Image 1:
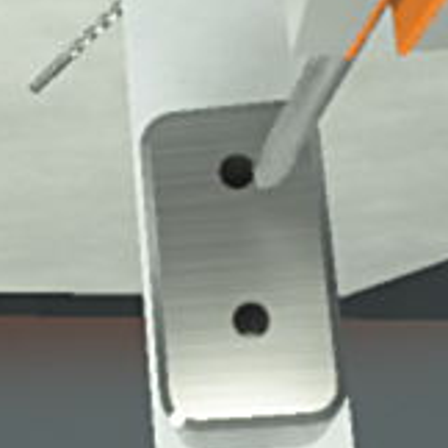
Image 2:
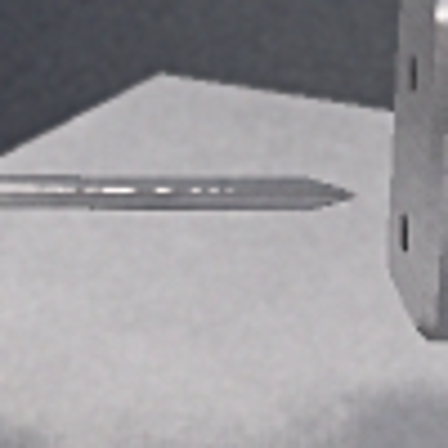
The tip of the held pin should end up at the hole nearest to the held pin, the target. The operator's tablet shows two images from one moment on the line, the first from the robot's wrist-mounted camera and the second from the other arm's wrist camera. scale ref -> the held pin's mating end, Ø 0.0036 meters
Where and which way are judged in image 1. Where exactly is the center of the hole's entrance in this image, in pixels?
[237, 171]
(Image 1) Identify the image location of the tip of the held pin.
[260, 186]
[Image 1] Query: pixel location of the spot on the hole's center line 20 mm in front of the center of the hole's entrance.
[236, 120]
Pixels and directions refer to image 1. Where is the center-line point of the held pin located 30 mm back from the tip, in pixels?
[321, 77]
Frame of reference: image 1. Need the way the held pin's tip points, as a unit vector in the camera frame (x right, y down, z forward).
[0.02, 0.31, 0.95]
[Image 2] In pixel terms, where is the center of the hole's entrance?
[404, 233]
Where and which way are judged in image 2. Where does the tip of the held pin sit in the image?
[356, 195]
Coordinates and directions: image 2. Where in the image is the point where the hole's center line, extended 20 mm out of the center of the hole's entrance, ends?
[221, 230]
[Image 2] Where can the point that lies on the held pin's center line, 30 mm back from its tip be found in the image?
[88, 192]
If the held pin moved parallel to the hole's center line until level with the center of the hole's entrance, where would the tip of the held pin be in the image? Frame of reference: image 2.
[401, 195]
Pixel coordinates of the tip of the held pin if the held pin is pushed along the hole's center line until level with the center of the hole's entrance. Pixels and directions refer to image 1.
[259, 197]
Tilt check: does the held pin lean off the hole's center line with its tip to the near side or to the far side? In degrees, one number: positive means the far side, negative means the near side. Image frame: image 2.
-11.2
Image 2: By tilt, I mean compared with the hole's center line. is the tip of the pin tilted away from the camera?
no
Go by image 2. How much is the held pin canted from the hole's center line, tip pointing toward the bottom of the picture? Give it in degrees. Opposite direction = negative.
-0.3
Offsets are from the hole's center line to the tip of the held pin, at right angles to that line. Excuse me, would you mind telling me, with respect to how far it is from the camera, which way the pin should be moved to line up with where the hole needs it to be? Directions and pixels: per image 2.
Nearer the camera
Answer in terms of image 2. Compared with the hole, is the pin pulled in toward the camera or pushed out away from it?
Pushed out
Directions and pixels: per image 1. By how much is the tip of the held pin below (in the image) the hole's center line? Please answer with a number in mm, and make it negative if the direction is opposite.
3.2
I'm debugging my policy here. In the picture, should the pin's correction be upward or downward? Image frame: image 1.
Upward
